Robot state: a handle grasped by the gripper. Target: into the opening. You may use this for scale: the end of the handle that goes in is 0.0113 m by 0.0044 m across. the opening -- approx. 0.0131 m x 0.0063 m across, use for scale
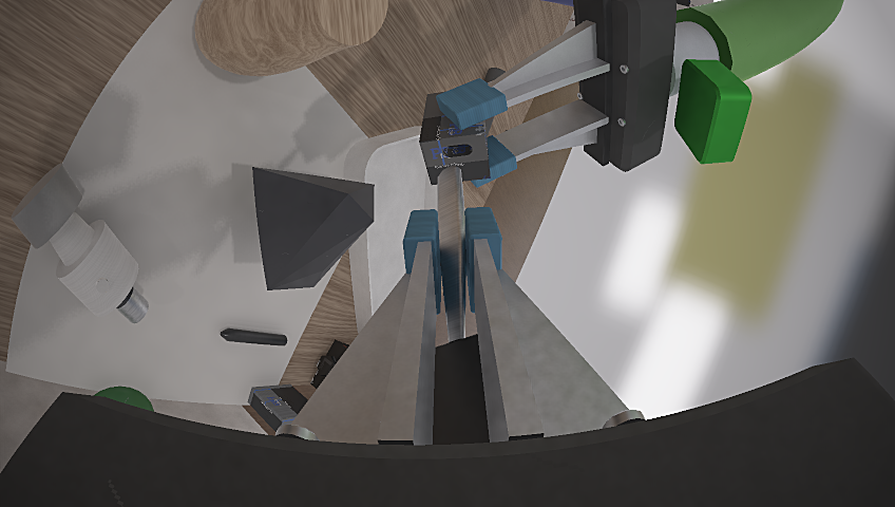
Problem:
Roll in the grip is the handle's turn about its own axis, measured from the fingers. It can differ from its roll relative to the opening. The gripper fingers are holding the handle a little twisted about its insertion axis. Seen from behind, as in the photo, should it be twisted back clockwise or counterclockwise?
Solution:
Clockwise

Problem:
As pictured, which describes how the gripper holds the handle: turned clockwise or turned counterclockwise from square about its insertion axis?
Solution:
It's held turned counterclockwise from square.

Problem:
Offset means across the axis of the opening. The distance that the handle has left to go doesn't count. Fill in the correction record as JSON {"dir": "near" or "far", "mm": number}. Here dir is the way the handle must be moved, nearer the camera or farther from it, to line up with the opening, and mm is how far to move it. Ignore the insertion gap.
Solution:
{"dir": "near", "mm": 3.0}

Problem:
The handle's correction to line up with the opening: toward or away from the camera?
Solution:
Toward

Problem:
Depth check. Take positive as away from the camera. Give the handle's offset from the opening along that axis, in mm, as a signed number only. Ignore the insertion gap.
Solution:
+3.0

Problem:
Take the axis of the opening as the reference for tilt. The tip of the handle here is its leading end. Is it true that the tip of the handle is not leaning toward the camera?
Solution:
Yes

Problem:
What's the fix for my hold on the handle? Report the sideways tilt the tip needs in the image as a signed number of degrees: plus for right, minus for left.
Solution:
3°

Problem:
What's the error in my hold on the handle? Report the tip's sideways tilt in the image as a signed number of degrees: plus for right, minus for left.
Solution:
-3°

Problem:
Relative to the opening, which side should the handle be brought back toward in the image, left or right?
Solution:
Right

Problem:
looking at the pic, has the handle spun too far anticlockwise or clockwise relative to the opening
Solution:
anticlockwise

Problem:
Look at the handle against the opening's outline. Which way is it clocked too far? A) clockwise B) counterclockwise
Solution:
B

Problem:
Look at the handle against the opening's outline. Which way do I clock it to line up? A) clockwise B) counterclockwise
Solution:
A
